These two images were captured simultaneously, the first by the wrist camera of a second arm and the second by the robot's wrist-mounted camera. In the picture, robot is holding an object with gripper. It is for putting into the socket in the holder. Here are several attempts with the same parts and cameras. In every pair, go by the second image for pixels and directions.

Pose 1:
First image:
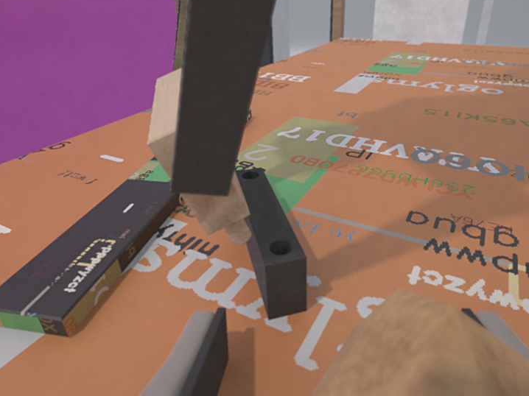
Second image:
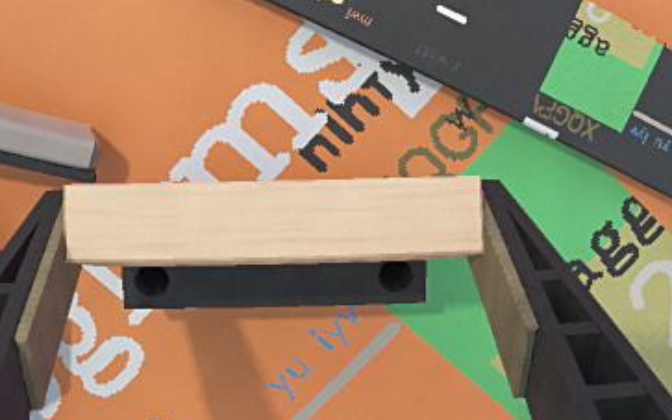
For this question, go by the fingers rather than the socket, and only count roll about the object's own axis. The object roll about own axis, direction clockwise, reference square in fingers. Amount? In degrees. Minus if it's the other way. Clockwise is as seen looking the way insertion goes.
0
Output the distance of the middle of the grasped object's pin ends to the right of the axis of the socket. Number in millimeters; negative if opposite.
-0.1
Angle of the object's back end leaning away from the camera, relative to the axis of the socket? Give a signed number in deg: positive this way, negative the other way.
-20
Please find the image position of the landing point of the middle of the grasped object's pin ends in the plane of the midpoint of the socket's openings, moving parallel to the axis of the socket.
(273, 226)
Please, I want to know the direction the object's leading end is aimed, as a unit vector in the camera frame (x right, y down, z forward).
[0.00, 0.16, 0.99]
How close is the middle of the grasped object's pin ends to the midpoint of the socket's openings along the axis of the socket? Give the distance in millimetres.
4.7 mm

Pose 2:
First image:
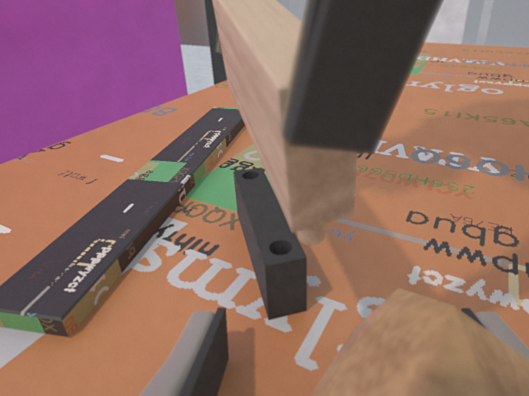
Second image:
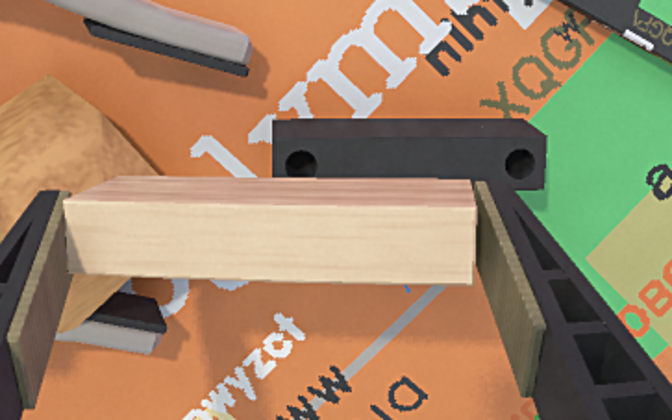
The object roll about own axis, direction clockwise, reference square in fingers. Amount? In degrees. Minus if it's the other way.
1
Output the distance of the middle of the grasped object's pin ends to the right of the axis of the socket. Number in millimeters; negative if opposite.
-23.1
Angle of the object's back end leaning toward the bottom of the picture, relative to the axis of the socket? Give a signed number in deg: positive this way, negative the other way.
-6
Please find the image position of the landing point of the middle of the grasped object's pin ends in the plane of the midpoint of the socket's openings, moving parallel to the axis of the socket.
(295, 167)
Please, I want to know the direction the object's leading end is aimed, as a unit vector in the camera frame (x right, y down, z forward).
[0.17, -0.10, 0.98]
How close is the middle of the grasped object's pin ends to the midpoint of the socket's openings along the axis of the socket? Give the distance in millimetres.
23.5 mm

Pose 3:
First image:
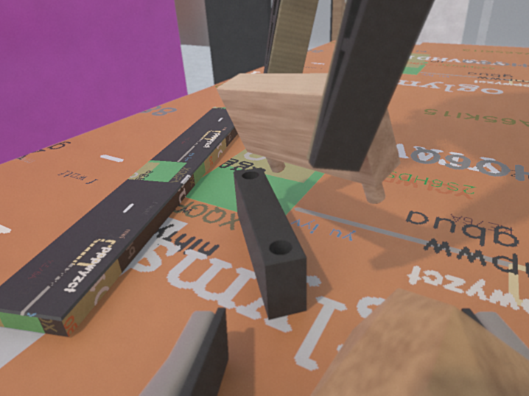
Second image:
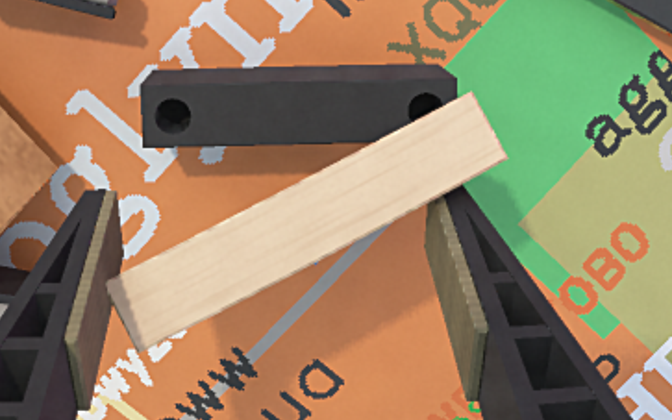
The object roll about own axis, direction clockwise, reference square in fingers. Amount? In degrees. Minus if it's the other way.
-26
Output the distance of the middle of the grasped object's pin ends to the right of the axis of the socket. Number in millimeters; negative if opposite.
-0.2
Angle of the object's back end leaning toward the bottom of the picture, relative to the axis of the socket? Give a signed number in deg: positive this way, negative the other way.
-20
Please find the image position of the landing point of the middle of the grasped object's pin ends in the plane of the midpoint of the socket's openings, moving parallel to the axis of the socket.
(298, 220)
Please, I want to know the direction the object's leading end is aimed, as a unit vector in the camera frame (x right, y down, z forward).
[-0.01, 0.14, 0.99]
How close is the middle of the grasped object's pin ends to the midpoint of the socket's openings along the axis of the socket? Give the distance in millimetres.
5.5 mm

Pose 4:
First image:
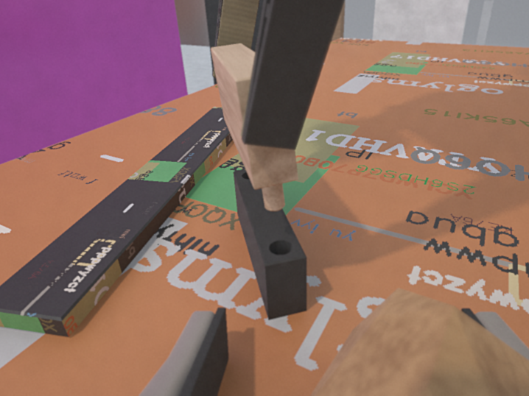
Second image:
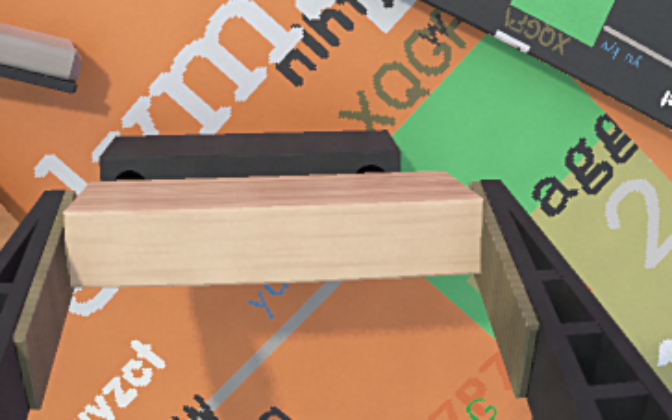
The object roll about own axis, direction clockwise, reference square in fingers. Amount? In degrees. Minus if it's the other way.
0
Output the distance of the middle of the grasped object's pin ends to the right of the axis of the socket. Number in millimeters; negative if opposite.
3.1
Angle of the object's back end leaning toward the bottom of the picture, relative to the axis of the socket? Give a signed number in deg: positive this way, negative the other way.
-5
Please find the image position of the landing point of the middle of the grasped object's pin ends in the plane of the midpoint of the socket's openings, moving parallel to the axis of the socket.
(267, 182)
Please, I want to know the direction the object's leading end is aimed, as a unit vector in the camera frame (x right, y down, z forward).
[-0.05, -0.11, 0.99]
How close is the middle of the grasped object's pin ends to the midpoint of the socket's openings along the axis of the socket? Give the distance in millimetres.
10.2 mm

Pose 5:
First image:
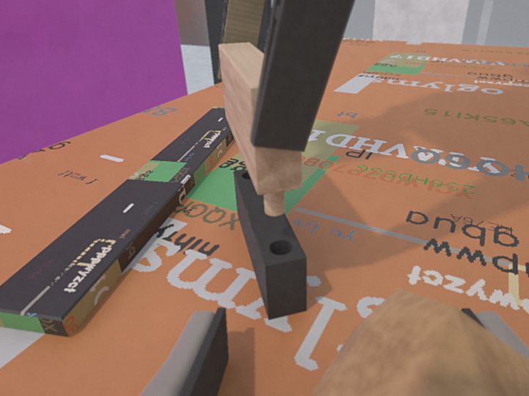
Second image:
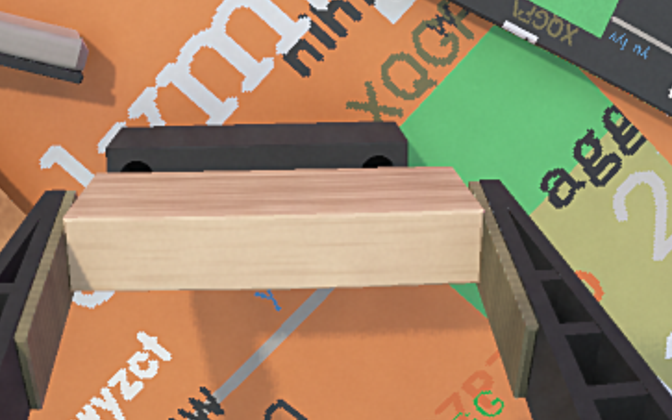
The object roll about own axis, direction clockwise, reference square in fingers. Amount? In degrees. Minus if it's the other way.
0
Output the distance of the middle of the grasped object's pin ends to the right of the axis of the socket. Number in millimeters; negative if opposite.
3.1
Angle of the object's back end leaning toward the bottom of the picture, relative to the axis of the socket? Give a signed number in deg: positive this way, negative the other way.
0
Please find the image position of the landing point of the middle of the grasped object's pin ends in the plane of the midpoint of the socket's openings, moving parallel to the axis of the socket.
(274, 172)
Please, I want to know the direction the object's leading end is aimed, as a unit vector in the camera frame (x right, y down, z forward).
[0.00, -0.20, 0.98]
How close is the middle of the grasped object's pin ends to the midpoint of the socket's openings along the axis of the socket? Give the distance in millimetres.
9.6 mm

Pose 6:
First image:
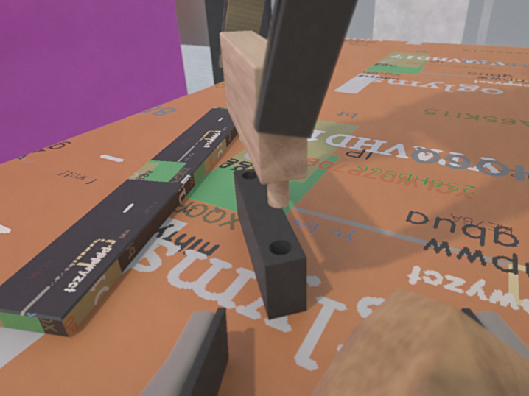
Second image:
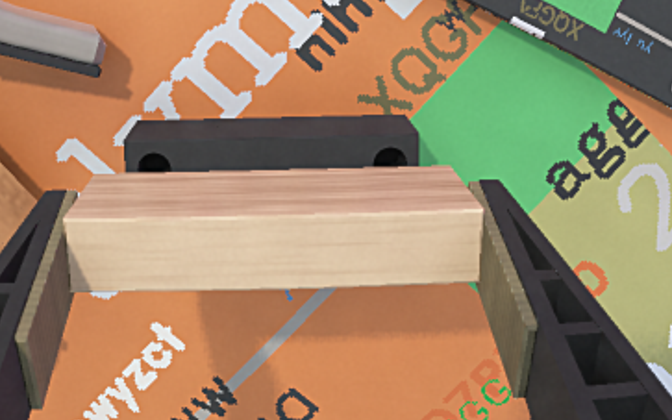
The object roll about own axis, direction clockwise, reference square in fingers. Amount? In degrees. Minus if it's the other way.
0
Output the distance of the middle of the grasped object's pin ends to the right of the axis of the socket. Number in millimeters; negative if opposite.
0.0
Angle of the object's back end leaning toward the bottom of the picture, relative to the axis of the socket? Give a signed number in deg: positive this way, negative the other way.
0
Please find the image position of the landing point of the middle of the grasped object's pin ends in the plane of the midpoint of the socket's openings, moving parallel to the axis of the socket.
(272, 166)
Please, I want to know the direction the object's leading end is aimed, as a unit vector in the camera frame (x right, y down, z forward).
[-0.01, -0.20, 0.98]
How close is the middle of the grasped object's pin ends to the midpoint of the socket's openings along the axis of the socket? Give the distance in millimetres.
13.7 mm
